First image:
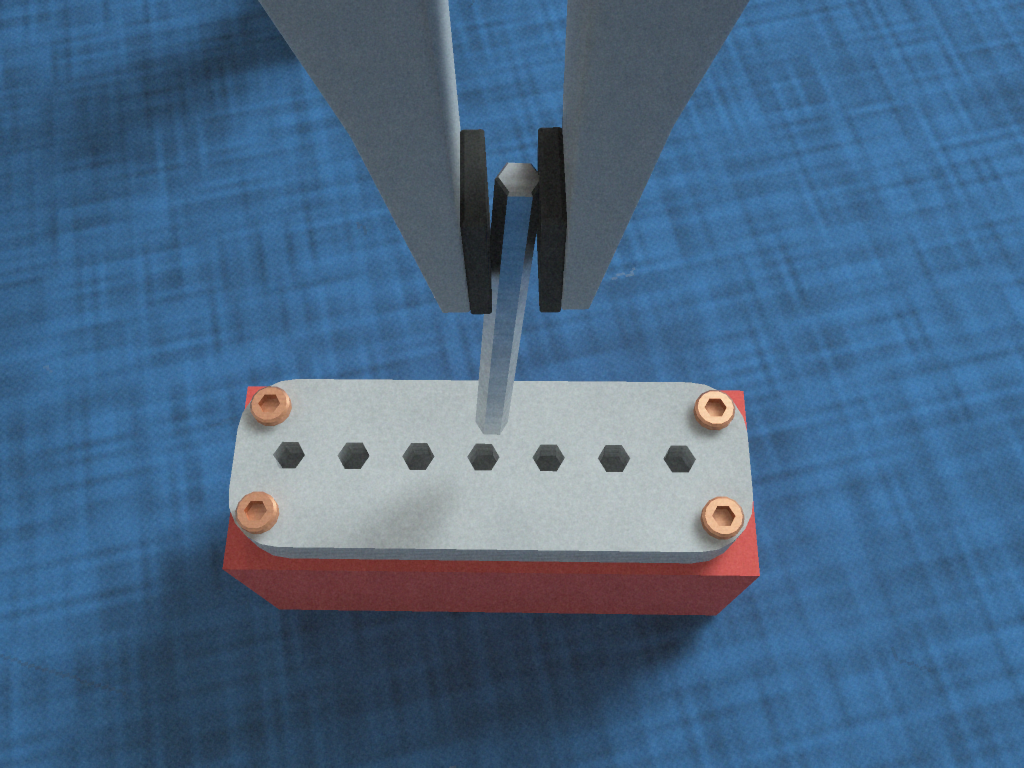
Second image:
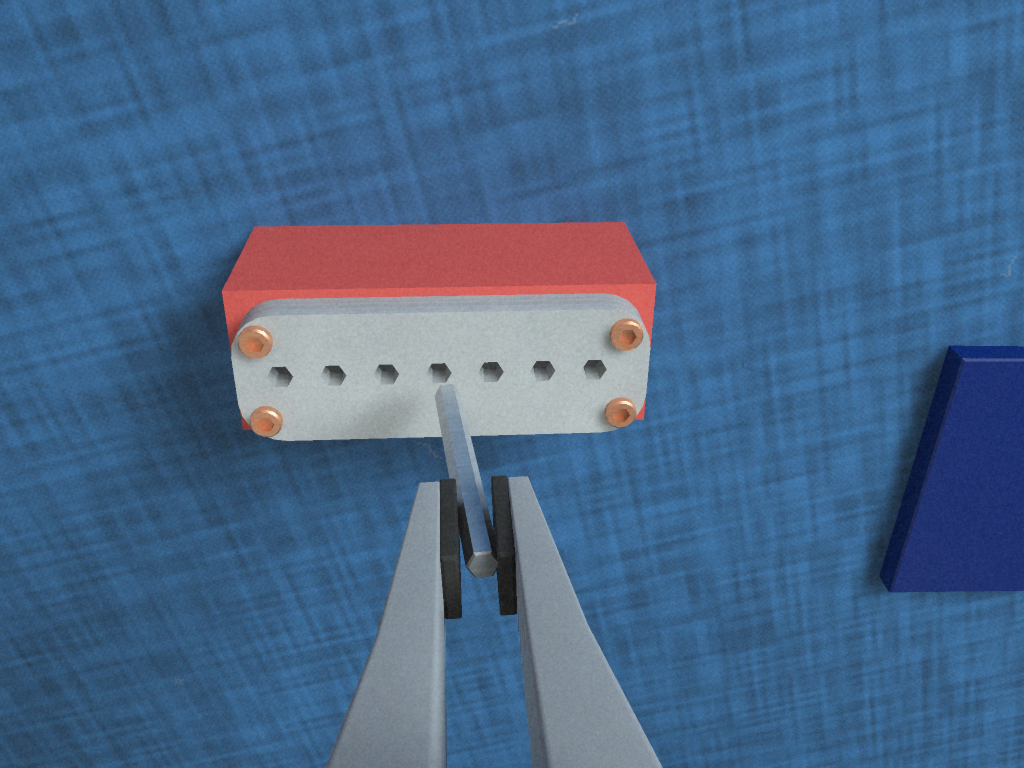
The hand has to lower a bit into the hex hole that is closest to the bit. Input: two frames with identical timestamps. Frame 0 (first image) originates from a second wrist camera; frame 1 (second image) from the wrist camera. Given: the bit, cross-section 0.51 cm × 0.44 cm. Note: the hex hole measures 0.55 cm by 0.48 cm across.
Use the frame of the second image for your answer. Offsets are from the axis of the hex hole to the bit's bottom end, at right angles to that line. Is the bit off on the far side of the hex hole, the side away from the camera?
No
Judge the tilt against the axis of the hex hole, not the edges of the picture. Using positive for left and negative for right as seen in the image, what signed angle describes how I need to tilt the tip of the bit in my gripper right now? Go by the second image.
-4.7°
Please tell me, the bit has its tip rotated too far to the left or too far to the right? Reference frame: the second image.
Too far to the left.
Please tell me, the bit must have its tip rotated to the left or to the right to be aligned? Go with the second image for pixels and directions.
To the right.
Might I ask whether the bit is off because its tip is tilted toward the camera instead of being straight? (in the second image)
No
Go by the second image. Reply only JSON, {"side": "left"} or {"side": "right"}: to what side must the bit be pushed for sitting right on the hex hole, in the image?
{"side": "left"}
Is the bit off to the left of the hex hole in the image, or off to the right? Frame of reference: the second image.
It's off to the right.
